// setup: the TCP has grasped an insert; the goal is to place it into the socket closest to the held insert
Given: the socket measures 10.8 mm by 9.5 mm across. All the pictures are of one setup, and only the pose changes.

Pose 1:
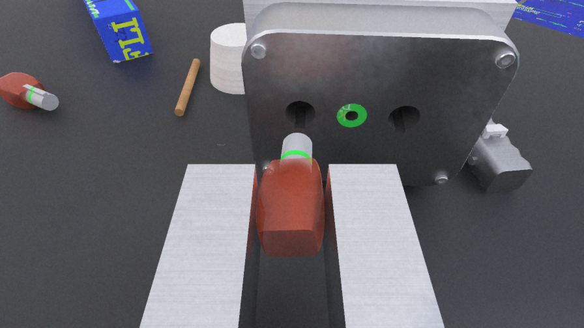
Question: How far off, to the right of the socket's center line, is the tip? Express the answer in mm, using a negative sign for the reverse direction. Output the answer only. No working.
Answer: 0
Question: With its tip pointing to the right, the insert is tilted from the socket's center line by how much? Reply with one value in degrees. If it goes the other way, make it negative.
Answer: 0.0
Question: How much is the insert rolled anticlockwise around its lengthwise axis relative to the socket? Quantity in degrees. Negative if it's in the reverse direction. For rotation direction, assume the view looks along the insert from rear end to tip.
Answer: 8.7

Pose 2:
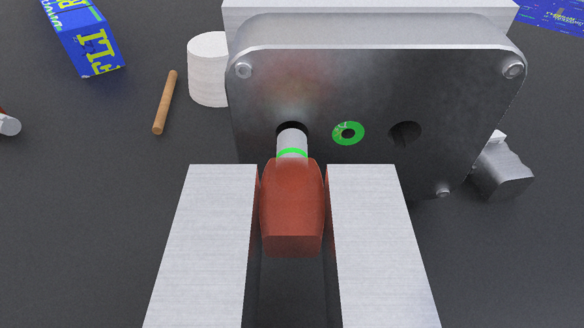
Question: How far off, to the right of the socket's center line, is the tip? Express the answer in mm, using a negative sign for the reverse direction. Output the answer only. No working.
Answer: 0
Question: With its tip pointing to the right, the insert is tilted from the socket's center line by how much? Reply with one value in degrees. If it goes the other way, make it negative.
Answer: 0.0
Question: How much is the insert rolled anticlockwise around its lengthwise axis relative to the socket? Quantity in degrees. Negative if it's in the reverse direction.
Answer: 0.0

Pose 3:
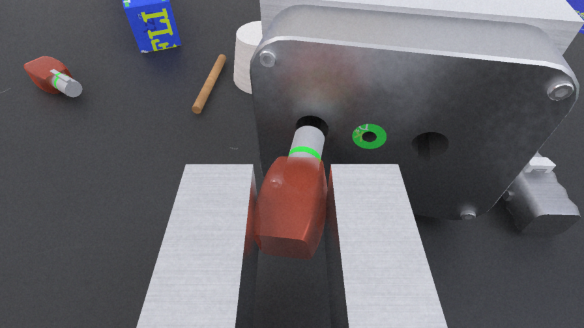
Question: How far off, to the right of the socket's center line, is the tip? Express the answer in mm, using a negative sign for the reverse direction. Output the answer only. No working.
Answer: 0
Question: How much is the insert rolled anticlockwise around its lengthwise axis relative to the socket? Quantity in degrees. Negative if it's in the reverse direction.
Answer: 10.0

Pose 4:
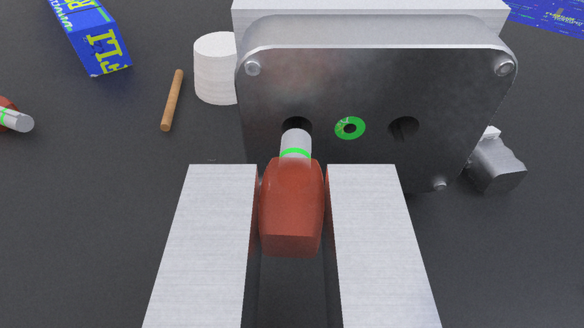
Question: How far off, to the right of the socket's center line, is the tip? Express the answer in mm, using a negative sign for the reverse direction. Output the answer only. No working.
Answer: 0
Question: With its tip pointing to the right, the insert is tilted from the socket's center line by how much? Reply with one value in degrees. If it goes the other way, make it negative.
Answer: 3.2
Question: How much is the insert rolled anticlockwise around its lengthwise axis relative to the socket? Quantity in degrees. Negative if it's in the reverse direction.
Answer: 0.0

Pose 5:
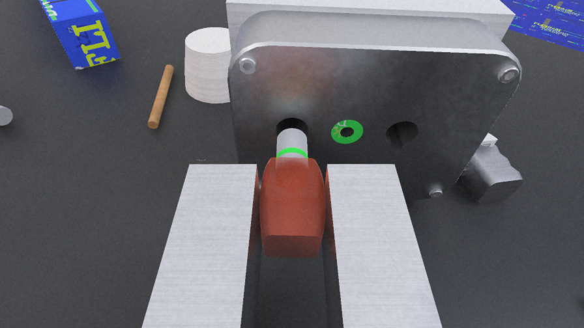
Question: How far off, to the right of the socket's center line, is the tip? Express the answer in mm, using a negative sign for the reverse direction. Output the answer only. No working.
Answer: 0
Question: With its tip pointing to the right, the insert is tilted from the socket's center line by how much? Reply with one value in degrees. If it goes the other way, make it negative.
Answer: 0.2
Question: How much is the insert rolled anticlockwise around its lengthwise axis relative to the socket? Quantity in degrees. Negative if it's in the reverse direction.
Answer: 0.0
